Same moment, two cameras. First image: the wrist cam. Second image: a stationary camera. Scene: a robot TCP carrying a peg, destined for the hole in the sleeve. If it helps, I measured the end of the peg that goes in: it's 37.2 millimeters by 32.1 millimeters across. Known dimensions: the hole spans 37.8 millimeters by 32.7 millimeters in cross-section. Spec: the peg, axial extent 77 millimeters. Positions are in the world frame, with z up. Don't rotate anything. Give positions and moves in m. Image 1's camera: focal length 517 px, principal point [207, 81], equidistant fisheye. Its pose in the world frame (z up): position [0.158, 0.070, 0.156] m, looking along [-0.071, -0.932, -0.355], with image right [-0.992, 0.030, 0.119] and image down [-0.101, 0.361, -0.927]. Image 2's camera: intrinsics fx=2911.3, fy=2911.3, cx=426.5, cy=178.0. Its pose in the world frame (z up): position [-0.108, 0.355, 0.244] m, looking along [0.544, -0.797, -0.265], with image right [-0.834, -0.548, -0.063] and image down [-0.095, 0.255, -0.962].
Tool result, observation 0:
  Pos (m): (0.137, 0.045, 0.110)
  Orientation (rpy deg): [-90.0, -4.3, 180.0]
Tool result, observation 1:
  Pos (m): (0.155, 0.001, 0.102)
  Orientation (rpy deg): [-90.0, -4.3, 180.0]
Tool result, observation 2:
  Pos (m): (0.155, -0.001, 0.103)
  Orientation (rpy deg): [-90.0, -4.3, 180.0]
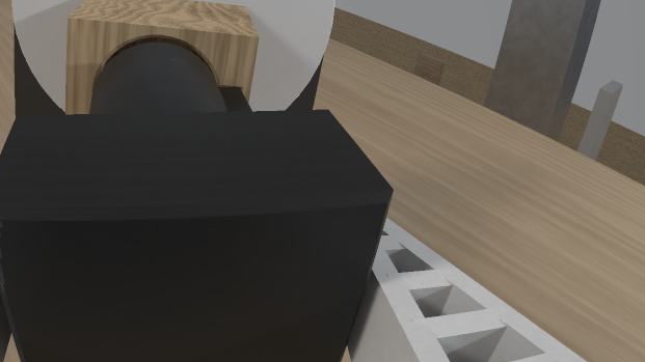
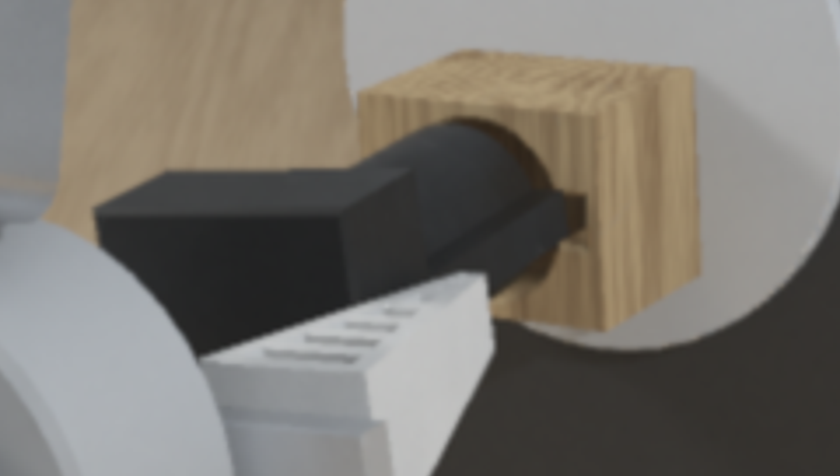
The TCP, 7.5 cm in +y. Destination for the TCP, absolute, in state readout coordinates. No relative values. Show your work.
Now at (0.155, -0.001, 0.103)
Move by (0.000, 0.075, 0.000)
x: 0.155 + 0.000 = 0.155
y: -0.001 + 0.075 = 0.074
z: 0.103 + 0.000 = 0.103
=> (0.155, 0.074, 0.103)

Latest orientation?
[-90.0, -4.3, 180.0]

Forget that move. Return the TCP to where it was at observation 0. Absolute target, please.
(0.137, 0.045, 0.110)

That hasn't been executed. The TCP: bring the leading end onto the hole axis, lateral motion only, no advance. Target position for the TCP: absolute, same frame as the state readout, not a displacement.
(0.155, -0.001, 0.101)
